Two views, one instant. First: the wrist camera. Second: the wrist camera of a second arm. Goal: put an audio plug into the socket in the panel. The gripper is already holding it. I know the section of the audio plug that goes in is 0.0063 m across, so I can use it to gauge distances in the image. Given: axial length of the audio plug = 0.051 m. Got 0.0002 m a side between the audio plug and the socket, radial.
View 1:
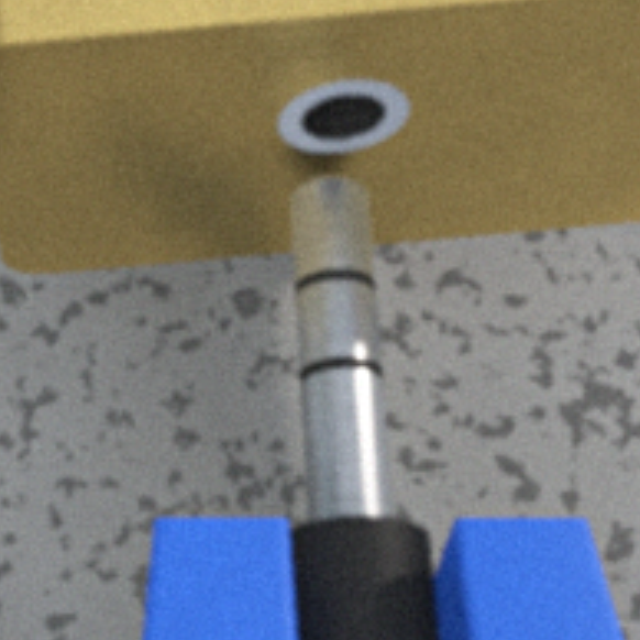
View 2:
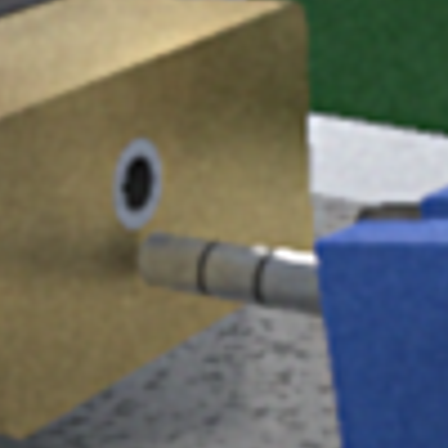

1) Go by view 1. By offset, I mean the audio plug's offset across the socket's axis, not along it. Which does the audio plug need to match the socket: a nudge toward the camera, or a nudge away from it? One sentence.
It needs a nudge toward the camera.
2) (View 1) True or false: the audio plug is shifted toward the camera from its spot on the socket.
False
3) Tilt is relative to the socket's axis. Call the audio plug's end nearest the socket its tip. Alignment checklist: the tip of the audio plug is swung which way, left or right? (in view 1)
right
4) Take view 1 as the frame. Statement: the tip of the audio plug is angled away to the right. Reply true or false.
true
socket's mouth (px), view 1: (343, 117)
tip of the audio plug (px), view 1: (328, 188)
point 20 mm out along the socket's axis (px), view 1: (381, 349)
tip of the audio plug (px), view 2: (148, 257)
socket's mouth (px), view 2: (137, 183)
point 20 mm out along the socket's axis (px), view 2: (293, 200)
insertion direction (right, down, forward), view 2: [-0.81, -0.13, 0.57]
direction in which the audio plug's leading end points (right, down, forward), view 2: [-0.77, -0.16, 0.62]
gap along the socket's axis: 1.4 mm
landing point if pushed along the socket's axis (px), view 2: (138, 256)
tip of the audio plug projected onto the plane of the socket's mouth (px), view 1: (326, 173)
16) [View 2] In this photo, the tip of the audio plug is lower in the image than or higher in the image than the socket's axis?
lower
